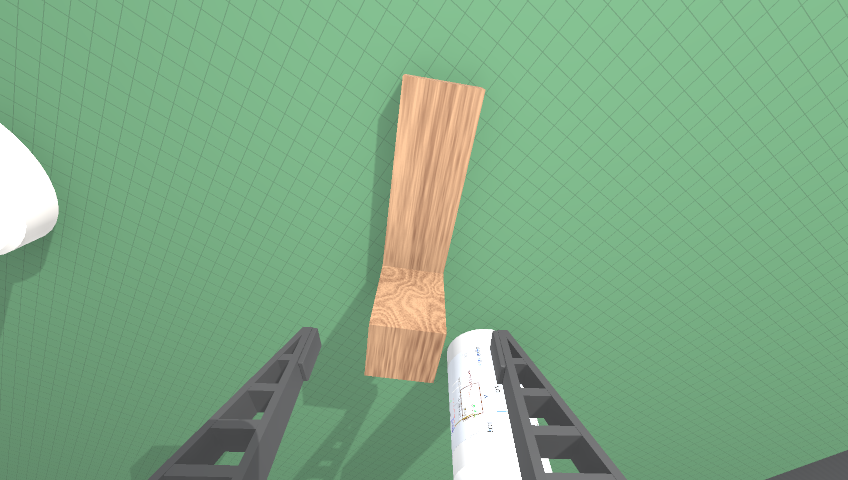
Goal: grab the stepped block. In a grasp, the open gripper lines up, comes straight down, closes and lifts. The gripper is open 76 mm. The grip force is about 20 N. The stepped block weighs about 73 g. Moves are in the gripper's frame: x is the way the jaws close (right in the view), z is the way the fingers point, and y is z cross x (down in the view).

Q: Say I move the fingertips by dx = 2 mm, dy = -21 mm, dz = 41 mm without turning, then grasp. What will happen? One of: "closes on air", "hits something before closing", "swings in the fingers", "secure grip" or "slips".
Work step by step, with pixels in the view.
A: Open fingertips: (340, 248) and (486, 250)
Their height above the table: 24 mm
Way in: clear.
Between the pads: nothing. They close 12 mm short of it.
Answer: closes on air
